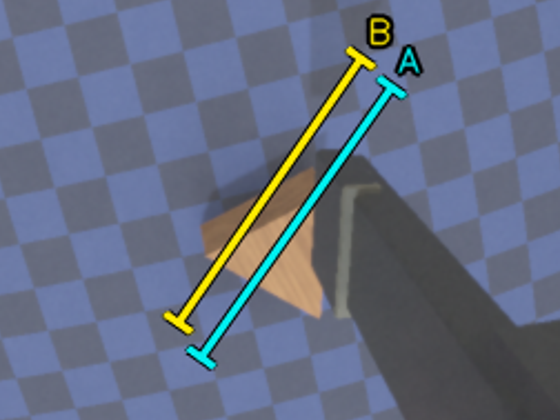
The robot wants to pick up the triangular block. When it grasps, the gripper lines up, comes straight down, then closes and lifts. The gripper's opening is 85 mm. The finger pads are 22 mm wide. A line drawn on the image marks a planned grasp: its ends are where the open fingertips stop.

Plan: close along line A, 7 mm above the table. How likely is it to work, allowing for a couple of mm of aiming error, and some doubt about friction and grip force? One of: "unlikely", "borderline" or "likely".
likely
